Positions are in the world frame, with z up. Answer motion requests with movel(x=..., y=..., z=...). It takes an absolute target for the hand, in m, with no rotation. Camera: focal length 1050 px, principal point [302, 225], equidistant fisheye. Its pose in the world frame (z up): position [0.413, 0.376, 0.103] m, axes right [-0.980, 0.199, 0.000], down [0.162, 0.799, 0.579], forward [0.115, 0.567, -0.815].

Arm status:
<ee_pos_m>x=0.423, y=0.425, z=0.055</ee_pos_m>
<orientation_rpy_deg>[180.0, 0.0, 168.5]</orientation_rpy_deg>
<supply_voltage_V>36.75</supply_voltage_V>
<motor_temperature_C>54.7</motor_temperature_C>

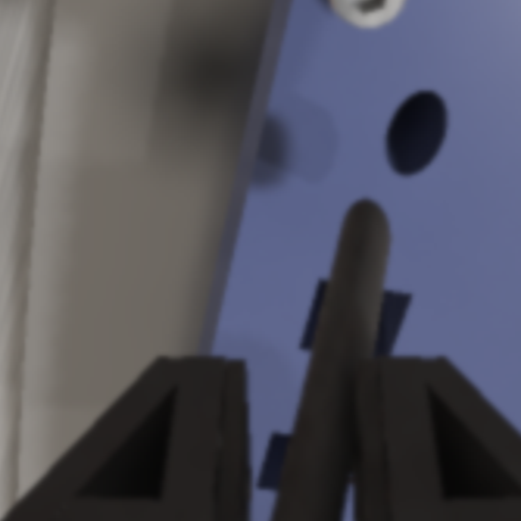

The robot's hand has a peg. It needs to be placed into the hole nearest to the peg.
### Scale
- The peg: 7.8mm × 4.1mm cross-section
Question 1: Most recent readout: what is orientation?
[180.0, 0.0, 168.5]

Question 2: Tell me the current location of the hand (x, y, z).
x=0.423, y=0.425, z=0.055
